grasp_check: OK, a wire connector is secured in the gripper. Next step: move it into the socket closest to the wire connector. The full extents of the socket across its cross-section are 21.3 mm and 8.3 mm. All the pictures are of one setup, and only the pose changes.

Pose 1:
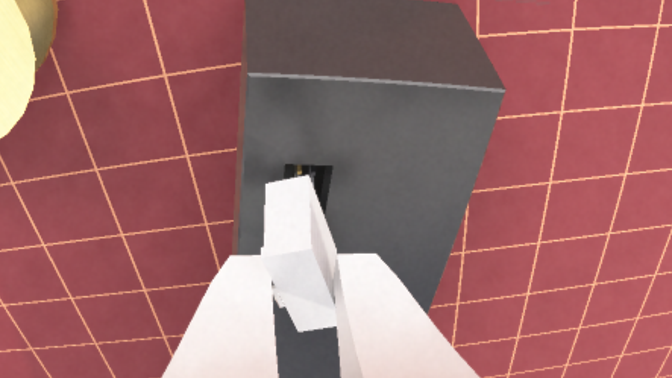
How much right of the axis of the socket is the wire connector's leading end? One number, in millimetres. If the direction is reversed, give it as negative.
0
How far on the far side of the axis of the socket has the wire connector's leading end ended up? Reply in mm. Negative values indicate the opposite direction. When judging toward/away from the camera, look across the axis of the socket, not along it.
0
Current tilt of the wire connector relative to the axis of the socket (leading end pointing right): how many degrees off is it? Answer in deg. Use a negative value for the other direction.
3.4
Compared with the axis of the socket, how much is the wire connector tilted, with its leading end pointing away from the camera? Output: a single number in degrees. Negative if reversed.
-4.6
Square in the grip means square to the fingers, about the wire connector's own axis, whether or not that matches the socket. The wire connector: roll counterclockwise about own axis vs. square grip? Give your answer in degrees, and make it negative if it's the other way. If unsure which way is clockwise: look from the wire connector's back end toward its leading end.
18.2
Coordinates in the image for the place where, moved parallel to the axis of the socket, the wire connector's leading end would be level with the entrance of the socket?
(302, 211)

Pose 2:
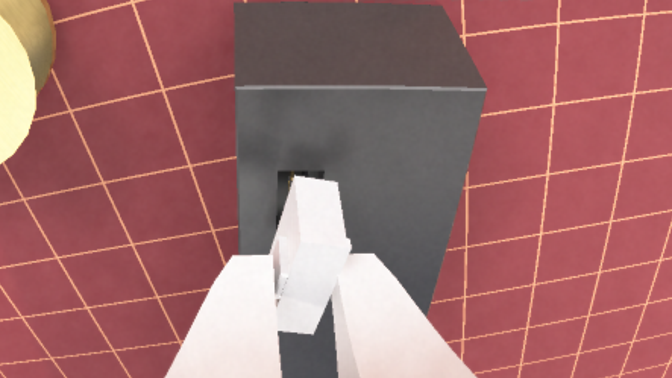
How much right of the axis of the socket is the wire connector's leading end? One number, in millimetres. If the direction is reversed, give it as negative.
0
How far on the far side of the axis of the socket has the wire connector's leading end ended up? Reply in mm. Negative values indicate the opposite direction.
-3
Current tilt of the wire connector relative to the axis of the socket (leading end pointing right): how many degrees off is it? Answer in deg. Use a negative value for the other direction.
0.4
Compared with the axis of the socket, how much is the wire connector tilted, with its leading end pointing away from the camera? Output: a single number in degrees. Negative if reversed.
0.1
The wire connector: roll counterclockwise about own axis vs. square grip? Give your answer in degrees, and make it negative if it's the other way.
-11.8
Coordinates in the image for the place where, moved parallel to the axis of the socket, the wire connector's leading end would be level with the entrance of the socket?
(299, 204)

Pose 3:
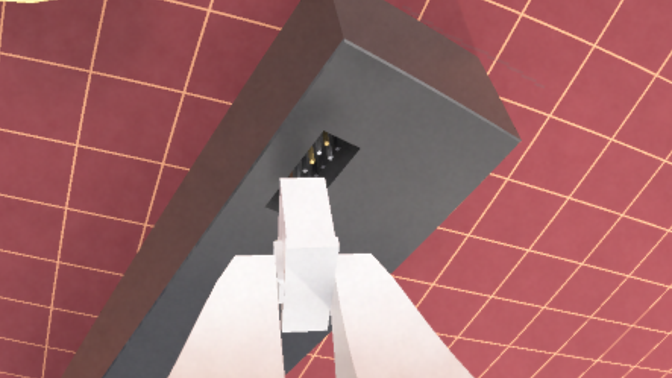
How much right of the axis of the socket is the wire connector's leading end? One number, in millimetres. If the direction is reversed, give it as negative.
-3
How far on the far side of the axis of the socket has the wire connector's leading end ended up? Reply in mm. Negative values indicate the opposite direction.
-1
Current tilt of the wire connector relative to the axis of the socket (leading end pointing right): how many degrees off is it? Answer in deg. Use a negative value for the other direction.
-1.3
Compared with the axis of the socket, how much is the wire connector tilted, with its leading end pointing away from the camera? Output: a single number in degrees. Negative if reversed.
-2.6
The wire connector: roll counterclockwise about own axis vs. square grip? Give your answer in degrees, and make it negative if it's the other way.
0.0
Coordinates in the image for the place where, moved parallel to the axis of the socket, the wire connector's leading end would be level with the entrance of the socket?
(295, 178)

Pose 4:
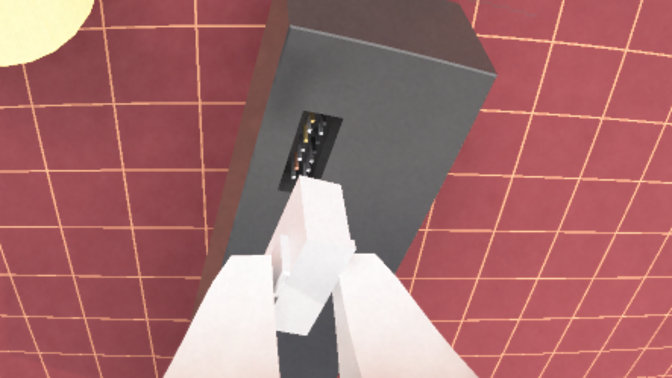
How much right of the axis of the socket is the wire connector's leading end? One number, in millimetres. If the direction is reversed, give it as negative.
-3
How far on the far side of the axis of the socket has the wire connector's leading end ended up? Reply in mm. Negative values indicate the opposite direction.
-3
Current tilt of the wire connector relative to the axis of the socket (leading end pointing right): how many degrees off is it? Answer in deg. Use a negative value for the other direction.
-1.3
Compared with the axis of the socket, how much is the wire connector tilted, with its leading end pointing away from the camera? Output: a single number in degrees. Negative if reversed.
1.3
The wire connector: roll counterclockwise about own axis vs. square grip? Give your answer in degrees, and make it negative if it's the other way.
-17.1
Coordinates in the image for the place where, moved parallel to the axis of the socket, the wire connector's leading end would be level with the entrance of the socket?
(294, 146)

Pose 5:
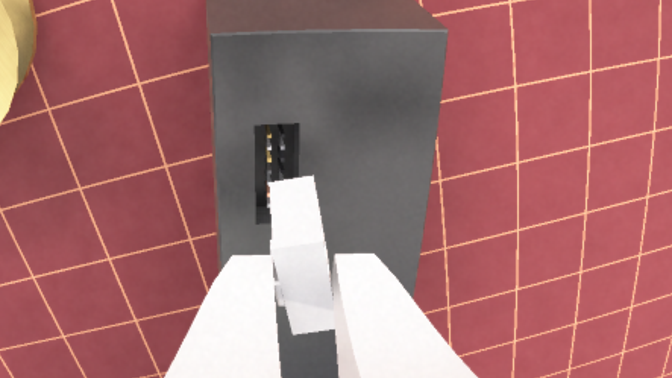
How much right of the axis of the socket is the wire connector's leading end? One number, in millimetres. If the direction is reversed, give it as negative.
2
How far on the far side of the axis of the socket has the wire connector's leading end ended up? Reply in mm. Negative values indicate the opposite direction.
5
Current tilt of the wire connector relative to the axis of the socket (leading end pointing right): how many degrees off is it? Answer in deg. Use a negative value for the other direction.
6.5
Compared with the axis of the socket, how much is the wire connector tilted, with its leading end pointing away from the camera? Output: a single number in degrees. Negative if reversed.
-9.7
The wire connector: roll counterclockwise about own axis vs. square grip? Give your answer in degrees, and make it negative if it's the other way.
11.1
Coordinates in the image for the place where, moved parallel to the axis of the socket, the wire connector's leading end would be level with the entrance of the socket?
(292, 193)

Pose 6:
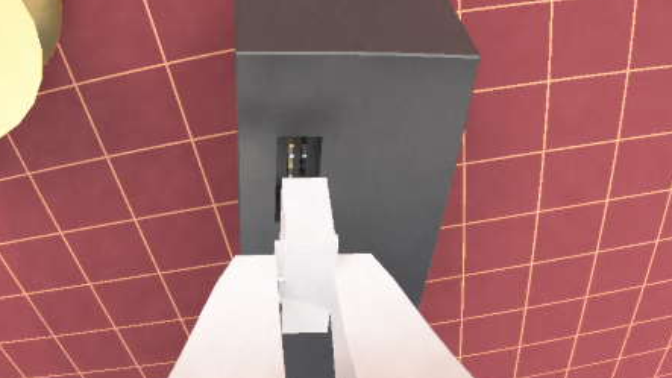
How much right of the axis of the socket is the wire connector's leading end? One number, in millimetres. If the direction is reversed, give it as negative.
0
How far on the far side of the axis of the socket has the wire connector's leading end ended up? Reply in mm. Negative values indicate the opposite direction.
0
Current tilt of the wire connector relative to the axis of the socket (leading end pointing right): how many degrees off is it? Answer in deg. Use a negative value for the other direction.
0.0
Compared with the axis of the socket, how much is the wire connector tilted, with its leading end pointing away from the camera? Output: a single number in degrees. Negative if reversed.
0.0
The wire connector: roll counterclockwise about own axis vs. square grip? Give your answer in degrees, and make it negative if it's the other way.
0.0
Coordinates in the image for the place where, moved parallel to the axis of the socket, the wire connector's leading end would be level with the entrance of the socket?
(297, 181)

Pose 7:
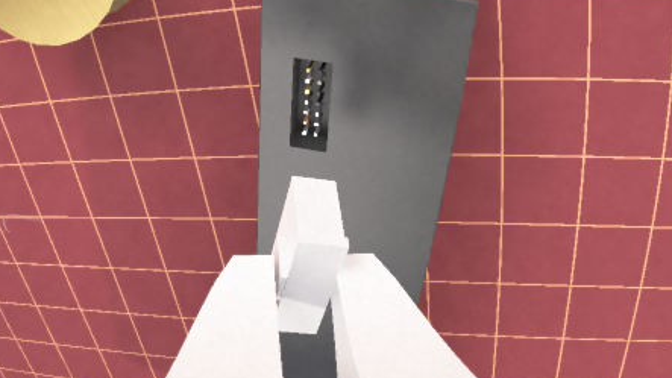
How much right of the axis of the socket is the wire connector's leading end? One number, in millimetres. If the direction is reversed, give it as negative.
7
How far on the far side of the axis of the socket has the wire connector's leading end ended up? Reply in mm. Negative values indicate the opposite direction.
5
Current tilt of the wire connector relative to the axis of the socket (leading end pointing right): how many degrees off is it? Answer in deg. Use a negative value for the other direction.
-18.6
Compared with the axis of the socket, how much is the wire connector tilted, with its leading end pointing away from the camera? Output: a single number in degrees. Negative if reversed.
-1.0
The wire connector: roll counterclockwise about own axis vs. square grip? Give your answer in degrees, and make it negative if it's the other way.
-9.6
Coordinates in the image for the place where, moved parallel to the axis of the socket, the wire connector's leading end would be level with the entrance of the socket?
(333, 139)

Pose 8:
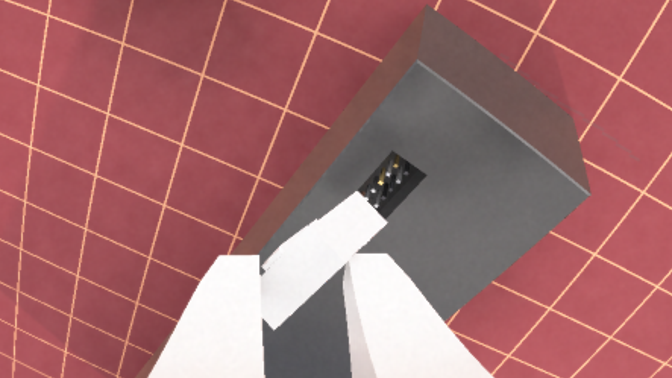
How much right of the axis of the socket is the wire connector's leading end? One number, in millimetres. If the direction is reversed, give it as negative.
-5
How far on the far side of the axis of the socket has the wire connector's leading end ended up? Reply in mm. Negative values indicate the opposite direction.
1
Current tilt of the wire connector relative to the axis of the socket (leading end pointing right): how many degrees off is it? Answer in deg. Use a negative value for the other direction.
20.0
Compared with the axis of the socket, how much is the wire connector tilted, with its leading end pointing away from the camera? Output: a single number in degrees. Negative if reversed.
5.5
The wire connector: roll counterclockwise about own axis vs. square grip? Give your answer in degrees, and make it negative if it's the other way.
-35.4
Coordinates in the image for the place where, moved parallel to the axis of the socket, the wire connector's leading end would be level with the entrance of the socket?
(352, 195)
